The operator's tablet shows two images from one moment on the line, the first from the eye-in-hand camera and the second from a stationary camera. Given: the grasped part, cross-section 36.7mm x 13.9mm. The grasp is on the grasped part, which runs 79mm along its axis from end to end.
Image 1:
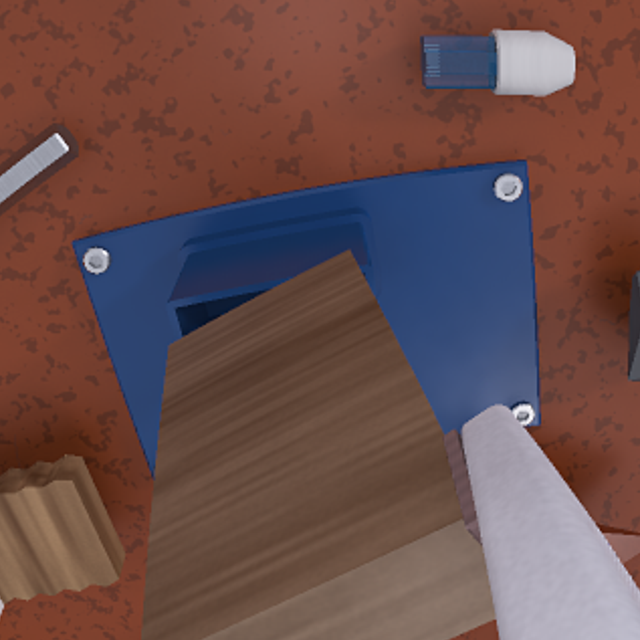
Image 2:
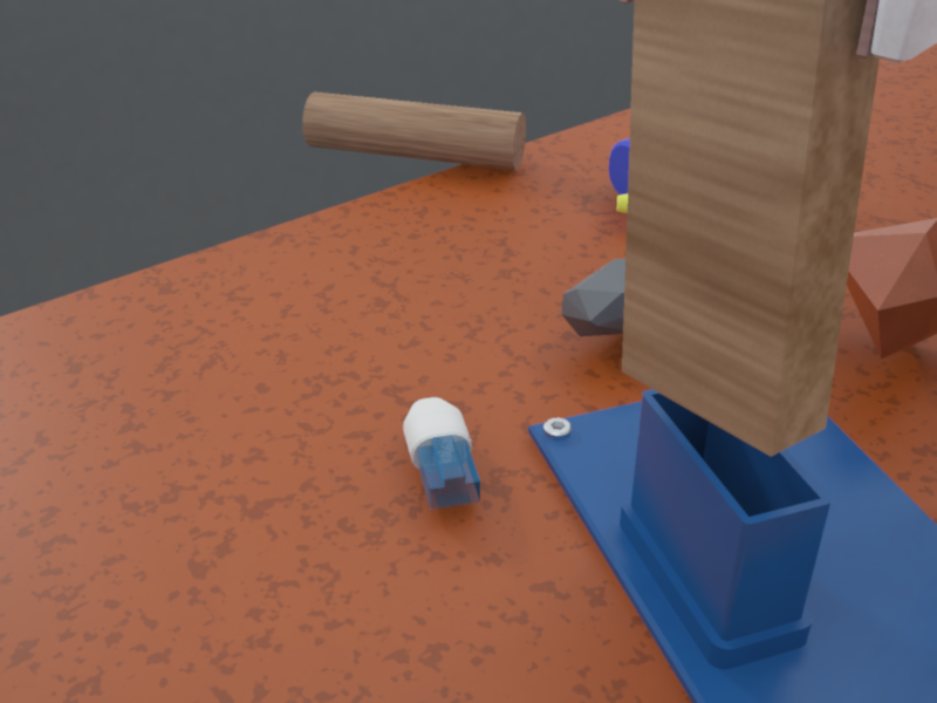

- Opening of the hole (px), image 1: (275, 323)
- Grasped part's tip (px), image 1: (275, 327)
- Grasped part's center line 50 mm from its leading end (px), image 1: (303, 477)
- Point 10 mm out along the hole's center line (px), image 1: (273, 344)
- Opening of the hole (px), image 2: (730, 443)
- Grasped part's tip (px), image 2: (718, 398)
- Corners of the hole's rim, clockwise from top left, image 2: (651, 394), (715, 380), (821, 498), (748, 517)
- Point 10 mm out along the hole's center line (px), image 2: (738, 400)
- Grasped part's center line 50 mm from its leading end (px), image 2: (741, 130)
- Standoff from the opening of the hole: 10.7 mm
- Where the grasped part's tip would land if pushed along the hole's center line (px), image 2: (711, 443)
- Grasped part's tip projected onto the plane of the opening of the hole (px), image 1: (277, 305)

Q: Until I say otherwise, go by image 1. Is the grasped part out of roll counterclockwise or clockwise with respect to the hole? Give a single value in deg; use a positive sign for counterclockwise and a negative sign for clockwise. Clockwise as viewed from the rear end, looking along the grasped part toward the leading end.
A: +16.5

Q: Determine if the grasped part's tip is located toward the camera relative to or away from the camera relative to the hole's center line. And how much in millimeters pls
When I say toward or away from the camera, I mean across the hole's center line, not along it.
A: Toward, 3.7 mm

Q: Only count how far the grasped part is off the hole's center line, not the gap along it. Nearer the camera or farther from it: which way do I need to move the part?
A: Farther from it.

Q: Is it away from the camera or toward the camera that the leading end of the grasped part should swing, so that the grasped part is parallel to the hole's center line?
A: Toward

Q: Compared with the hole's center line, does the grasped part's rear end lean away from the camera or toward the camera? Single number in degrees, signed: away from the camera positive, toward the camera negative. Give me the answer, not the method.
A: -1.7

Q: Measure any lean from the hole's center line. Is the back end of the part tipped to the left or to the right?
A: right

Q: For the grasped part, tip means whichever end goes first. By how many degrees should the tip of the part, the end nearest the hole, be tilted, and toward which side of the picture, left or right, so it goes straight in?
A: 6.0° to the right

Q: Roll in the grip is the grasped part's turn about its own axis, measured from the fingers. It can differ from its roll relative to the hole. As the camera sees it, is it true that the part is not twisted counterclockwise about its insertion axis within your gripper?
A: Yes

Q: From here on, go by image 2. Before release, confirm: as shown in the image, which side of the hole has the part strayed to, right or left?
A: Left
